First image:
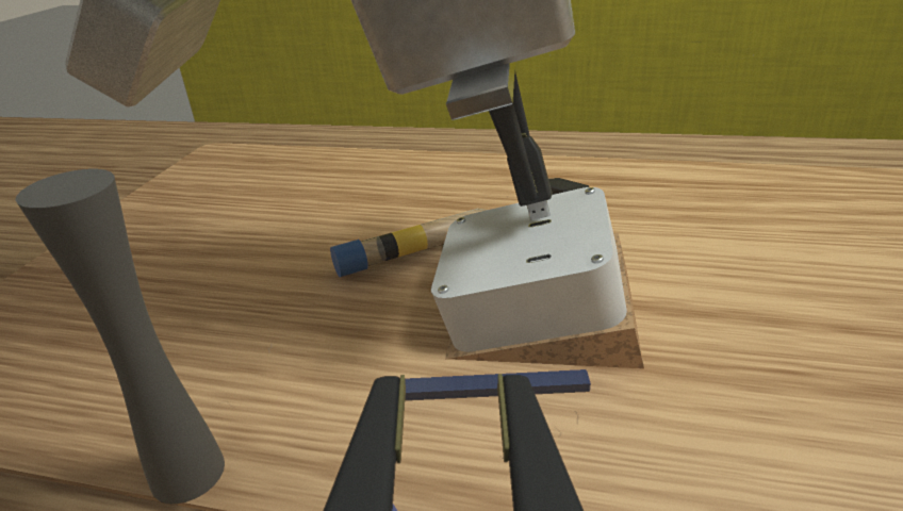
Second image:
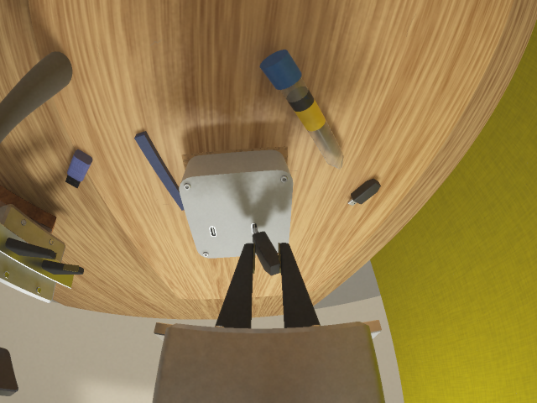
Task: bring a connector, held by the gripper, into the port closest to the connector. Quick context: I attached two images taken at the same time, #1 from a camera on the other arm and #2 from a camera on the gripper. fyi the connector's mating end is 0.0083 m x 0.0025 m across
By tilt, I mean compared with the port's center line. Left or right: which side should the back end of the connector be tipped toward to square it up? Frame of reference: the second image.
Left
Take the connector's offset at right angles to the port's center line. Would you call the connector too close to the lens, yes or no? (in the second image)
No
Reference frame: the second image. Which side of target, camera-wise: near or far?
Far.
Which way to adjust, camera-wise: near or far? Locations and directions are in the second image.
Near.
